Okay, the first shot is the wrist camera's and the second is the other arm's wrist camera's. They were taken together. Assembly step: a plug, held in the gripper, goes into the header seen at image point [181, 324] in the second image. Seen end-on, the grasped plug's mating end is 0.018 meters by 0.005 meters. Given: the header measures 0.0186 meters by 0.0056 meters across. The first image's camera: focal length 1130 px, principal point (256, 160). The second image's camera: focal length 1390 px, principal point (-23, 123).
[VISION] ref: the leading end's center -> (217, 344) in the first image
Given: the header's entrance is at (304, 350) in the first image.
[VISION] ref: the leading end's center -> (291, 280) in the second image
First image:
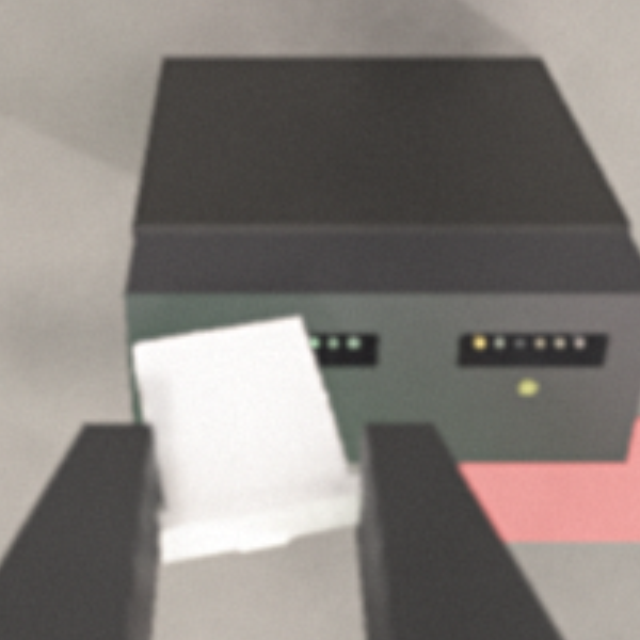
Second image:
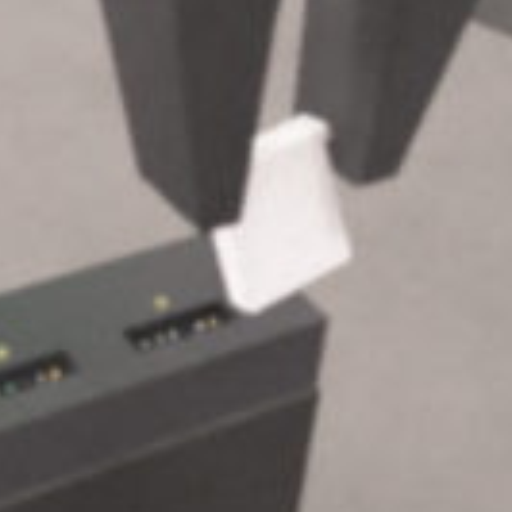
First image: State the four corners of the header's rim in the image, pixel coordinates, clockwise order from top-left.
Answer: (228, 332), (380, 332), (378, 368), (229, 368)

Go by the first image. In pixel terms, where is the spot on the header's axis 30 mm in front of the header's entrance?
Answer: (314, 539)

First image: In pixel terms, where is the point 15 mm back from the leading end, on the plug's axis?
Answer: (248, 462)

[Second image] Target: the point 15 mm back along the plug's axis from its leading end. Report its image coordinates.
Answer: (269, 192)

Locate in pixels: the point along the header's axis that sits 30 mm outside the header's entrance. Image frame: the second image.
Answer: (198, 161)

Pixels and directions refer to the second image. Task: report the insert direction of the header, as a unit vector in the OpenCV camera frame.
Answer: [-0.01, 0.85, 0.52]

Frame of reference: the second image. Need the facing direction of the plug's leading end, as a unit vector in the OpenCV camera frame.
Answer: [0.30, 0.87, 0.40]

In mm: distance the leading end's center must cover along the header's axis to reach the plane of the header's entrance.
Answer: 13.7 mm

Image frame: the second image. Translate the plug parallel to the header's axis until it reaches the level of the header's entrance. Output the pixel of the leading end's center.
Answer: (280, 352)

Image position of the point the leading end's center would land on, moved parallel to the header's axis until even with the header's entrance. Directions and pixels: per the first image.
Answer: (221, 271)

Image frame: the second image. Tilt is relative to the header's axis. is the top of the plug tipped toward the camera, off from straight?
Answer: no

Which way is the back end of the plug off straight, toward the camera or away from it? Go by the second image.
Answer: Away from the camera, by 2°.

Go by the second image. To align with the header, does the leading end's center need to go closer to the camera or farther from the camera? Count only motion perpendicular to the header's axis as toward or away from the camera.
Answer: farther

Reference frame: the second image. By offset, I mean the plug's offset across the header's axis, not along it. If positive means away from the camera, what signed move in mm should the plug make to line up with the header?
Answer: +2.8 mm

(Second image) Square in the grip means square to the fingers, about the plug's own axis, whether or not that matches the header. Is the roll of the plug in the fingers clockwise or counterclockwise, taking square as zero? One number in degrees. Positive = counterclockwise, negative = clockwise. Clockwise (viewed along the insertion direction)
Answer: -2

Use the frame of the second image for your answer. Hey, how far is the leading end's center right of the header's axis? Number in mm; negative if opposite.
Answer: 15.3

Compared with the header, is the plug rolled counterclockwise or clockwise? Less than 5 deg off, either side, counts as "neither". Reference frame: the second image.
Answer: neither

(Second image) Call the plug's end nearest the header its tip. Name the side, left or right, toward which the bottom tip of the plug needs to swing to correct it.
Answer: left

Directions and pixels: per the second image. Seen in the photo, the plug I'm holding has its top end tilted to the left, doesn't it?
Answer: Yes
